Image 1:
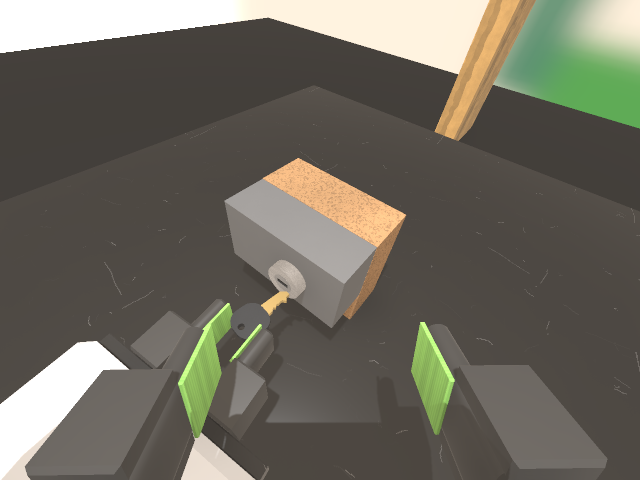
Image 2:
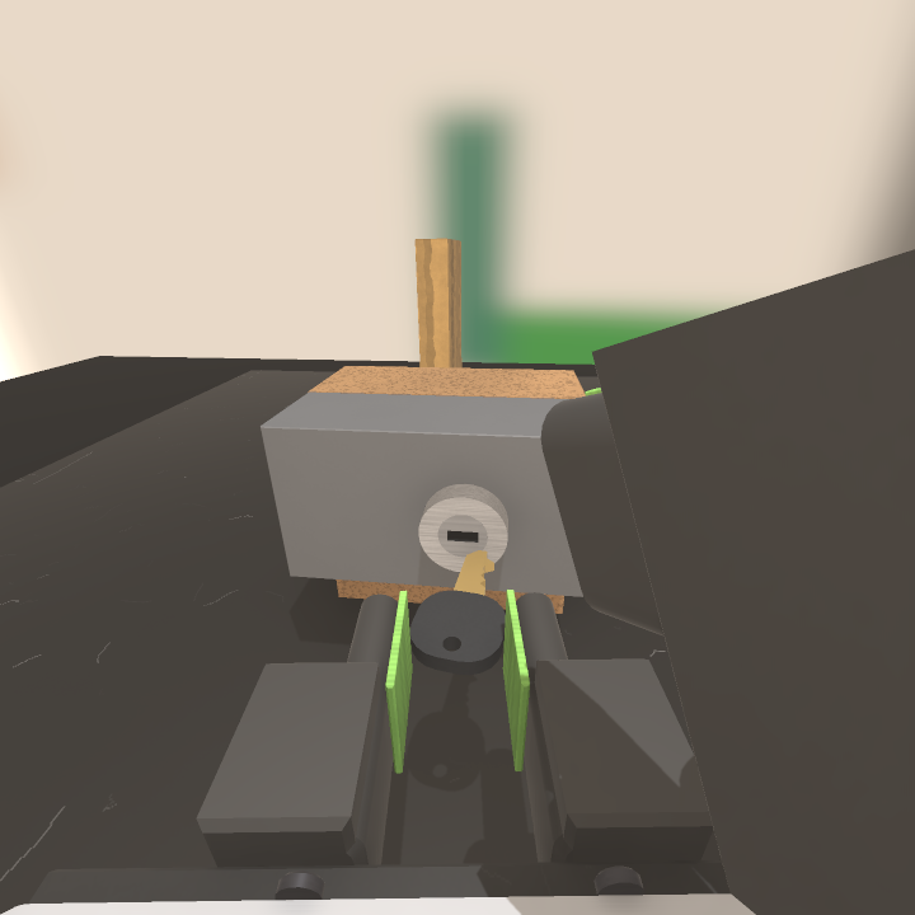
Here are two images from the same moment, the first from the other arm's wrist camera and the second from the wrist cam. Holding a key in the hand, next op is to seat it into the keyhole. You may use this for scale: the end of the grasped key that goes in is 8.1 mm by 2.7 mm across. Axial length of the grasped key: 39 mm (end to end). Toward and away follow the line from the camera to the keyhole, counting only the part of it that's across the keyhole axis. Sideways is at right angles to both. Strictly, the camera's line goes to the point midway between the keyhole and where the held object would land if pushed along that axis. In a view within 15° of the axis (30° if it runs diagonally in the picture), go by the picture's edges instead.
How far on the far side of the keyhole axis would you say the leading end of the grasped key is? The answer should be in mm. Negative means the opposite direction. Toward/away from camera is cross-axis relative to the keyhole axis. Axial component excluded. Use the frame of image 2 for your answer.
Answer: 4.3

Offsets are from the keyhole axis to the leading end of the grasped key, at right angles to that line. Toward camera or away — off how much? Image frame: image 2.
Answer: 4.3 mm away from the camera.

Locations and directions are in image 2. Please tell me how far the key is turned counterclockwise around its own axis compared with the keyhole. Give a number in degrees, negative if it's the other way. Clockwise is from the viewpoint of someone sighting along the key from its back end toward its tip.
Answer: 0
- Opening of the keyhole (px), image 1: (282, 283)
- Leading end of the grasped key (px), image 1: (288, 293)
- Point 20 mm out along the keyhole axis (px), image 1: (259, 304)
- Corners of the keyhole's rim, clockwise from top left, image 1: (277, 277), (287, 285), (287, 288), (277, 280)
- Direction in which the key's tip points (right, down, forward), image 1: [0.71, -0.47, 0.52]
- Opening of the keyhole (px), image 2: (462, 536)
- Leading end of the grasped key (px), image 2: (482, 554)
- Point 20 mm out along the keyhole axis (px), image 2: (454, 584)
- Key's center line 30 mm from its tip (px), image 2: (457, 634)
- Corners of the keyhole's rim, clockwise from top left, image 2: (447, 530), (478, 532), (478, 542), (447, 540)
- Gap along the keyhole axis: 1.2 mm
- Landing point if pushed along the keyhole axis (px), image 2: (483, 552)
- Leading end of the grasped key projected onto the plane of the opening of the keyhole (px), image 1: (289, 292)

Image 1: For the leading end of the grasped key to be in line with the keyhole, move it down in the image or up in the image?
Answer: Up
